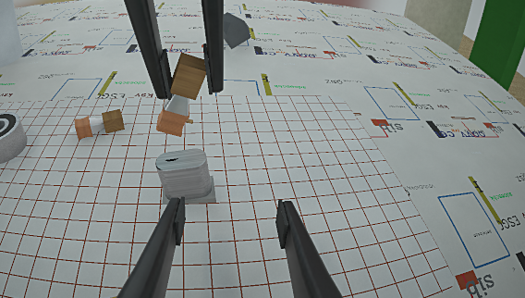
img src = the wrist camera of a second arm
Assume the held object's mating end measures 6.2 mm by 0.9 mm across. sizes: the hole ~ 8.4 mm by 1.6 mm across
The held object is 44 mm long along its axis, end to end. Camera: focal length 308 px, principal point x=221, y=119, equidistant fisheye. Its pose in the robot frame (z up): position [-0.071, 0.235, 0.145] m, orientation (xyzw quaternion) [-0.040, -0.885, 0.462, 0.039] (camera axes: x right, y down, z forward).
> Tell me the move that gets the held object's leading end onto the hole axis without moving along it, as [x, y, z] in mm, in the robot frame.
[1.3, -0.4, -0.2]
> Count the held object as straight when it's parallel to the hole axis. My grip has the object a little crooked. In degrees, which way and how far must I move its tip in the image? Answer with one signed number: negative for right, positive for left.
-26°
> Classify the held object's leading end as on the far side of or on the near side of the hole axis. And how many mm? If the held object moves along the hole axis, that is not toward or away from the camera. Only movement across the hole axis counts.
near side, 0.7 mm
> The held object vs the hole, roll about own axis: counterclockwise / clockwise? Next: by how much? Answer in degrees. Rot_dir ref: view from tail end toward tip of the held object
Unclear from this view: somewhere between 15° clockwise and 18° counterclockwise. I'd look again from closer, or from another side.
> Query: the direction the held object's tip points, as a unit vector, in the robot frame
[0.34, -0.04, -0.94]
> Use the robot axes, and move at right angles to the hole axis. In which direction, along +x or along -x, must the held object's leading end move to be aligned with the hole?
+x
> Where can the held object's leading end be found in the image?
x=166, y=133
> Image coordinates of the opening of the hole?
x=171, y=160
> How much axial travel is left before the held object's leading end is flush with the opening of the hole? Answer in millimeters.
19.4 mm
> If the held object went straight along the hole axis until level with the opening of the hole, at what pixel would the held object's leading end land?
x=173, y=160
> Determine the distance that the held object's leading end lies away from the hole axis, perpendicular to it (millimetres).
1.4 mm
